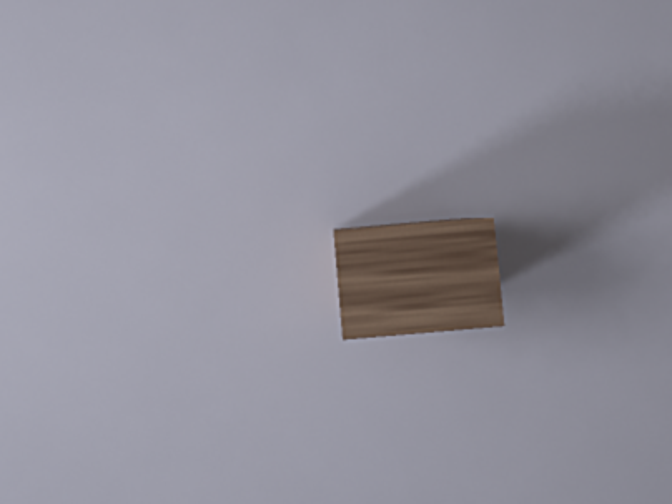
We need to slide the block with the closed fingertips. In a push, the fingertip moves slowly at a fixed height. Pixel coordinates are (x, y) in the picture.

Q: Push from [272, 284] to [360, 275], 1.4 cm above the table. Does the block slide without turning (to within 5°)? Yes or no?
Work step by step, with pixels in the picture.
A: In the picture, it goes mostly right.
The center of mass is at [407, 271]. Projected to the push's height, it's at [404, 268].
The push's line passes through the center of mass.
Pushing right, through the center of mass, slides it with almost no turn.
Answer: Yes
